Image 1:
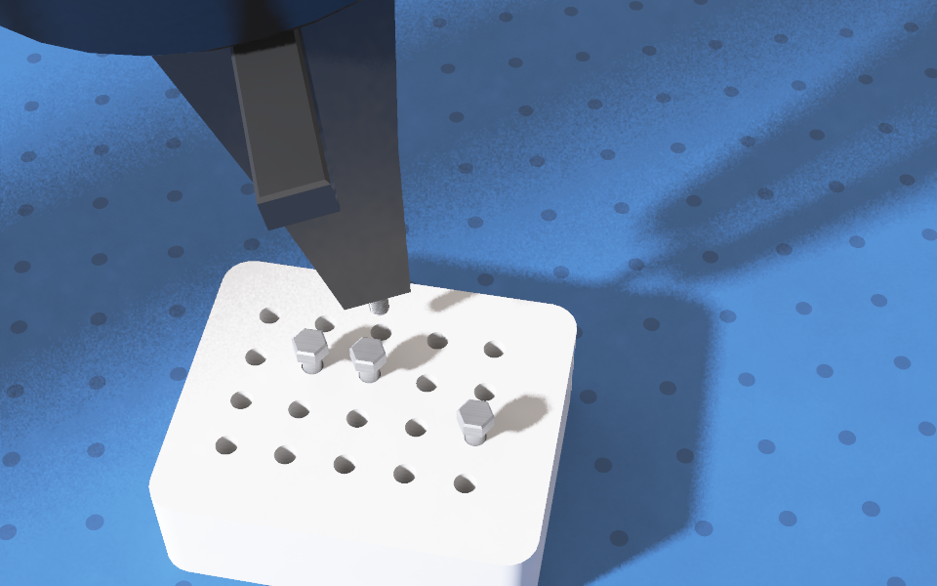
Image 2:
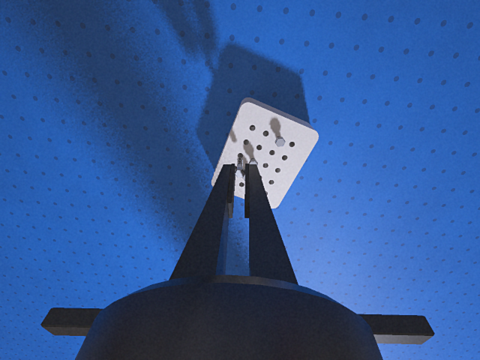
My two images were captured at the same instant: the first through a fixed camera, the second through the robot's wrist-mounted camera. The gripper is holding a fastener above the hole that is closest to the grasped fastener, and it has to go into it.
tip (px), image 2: (240, 159)
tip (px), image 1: (379, 308)
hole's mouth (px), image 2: (240, 155)
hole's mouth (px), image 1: (381, 332)
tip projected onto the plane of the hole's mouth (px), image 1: (381, 332)
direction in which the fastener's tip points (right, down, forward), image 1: [0.08, 0.58, 0.81]
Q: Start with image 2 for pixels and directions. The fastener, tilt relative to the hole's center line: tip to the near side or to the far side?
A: near side
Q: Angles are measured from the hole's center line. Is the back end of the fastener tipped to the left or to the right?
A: right
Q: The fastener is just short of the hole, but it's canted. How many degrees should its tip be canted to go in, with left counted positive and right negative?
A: -2°
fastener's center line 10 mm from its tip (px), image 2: (240, 166)
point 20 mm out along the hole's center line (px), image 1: (376, 268)
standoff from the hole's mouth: 7.8 mm
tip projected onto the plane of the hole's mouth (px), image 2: (240, 155)
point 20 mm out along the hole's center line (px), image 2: (239, 166)
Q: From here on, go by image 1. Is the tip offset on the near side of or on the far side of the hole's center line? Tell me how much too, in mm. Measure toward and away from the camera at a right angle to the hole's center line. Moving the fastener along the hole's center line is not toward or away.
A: 0.1 mm to the near side
